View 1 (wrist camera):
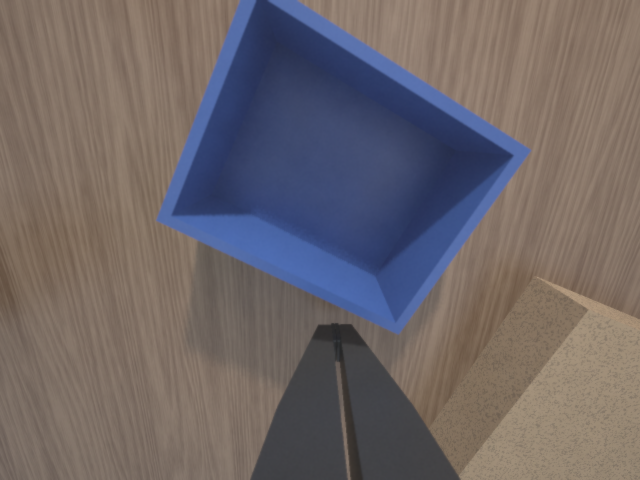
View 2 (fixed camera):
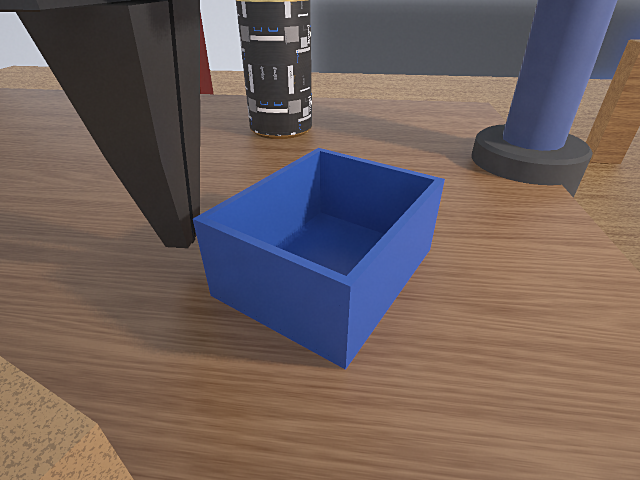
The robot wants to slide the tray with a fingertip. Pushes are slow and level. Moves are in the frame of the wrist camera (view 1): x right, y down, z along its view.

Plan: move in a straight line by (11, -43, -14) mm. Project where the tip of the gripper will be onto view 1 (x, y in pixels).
(360, 249)

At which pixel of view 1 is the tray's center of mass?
(333, 176)

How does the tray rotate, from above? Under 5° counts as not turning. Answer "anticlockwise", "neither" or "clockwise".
anticlockwise

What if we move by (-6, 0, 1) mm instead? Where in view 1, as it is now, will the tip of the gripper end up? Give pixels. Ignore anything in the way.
(322, 331)

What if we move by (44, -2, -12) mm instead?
(428, 337)
